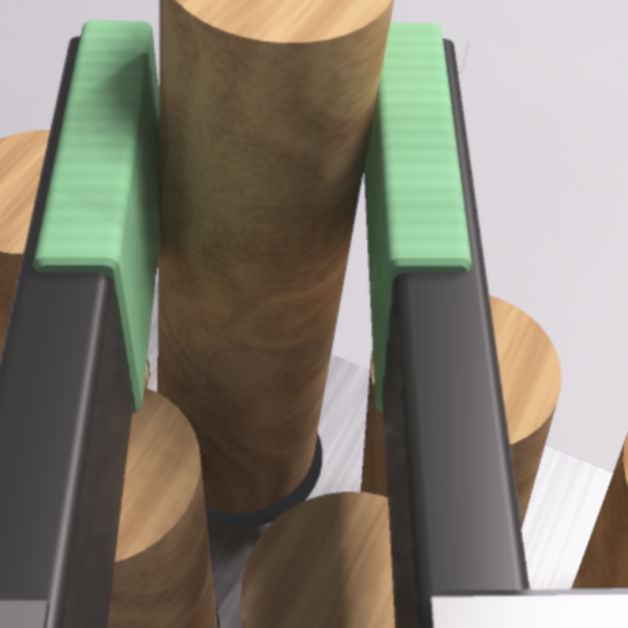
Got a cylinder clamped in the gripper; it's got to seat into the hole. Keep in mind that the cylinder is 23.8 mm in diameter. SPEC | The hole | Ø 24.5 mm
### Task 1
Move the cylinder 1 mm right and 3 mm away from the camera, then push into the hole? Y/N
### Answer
No. Tilt the cylinder's rear end 5° left, pivoting on its tip. Then make that move, and slide it straight in.
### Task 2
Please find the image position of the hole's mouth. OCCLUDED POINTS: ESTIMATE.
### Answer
(246, 455)
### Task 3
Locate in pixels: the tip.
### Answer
(236, 440)
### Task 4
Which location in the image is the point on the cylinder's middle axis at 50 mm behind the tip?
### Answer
(256, 220)
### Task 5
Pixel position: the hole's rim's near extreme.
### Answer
(250, 526)
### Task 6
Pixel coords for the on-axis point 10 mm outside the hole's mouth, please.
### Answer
(244, 421)
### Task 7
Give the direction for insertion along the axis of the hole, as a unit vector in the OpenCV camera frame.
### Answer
[-0.03, 0.71, 0.70]
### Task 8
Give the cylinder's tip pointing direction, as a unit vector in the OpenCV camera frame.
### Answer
[-0.11, 0.71, 0.70]
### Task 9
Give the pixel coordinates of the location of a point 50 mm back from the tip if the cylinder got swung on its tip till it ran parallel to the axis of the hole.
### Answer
(222, 220)
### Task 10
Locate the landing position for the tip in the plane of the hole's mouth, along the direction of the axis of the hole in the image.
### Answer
(238, 476)
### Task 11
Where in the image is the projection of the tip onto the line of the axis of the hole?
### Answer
(244, 419)
